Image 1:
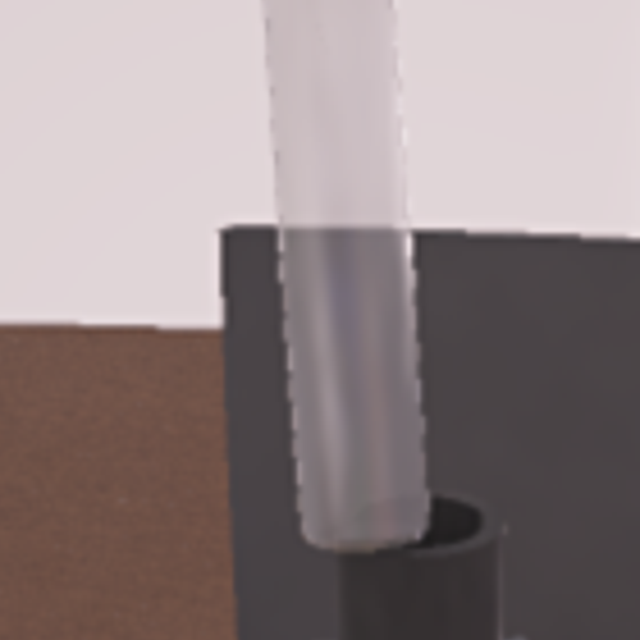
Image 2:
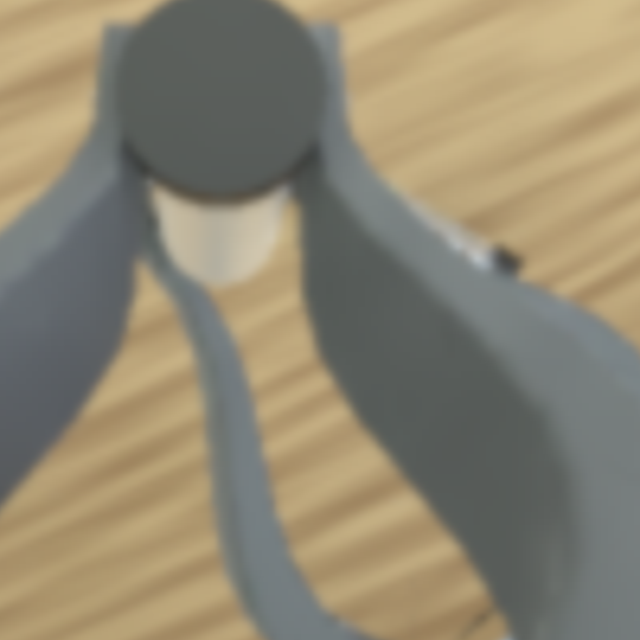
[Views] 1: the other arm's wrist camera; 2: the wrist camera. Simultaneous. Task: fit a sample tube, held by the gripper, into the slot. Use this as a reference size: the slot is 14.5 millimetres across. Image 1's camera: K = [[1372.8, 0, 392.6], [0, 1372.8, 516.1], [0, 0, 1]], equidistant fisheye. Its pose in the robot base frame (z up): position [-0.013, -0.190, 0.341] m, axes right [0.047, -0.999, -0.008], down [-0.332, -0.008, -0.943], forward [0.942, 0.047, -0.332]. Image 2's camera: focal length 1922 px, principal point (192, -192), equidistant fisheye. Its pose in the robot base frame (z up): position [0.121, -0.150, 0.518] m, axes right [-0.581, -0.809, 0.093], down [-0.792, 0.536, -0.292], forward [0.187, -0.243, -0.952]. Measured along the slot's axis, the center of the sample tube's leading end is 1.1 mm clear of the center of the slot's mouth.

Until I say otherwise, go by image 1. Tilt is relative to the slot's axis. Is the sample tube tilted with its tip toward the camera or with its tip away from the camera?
It's tilted 9.4° with its tip toward the camera.

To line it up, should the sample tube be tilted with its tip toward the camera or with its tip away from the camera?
Tilt it 9.4° with its tip away from the camera.

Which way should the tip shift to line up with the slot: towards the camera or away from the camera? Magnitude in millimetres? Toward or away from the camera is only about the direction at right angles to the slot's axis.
6 mm away

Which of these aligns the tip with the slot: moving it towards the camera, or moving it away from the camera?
Away

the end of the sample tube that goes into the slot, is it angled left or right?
right

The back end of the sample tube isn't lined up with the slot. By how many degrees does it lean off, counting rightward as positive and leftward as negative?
-2.7°

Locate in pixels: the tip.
(365, 535)

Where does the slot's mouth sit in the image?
(418, 520)

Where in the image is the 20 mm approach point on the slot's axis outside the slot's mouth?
(417, 343)

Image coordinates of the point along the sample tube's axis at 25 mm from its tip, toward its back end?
(348, 296)

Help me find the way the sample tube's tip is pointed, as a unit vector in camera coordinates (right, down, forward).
[0.06, 0.97, 0.24]

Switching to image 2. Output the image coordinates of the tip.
(219, 230)

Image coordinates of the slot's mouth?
(223, 160)

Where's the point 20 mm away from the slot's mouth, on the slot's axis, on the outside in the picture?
(249, 149)

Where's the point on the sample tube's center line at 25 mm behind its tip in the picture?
(219, 201)

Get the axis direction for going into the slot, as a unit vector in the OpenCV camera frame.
[-0.13, 0.24, 0.96]

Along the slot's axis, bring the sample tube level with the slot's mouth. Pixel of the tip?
(218, 230)

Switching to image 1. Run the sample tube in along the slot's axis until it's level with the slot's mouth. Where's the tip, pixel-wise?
(365, 545)

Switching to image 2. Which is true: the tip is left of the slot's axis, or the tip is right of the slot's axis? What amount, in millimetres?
1 mm left

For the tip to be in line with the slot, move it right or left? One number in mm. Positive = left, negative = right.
-1
